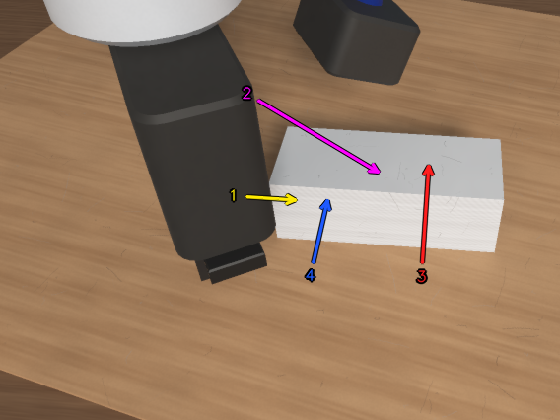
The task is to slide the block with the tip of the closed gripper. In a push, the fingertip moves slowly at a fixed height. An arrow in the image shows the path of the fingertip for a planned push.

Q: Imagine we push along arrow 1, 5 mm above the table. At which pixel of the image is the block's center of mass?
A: [389, 188]

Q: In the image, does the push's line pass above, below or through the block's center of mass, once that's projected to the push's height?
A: Through it

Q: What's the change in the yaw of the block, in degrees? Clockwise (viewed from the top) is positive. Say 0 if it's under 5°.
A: 0
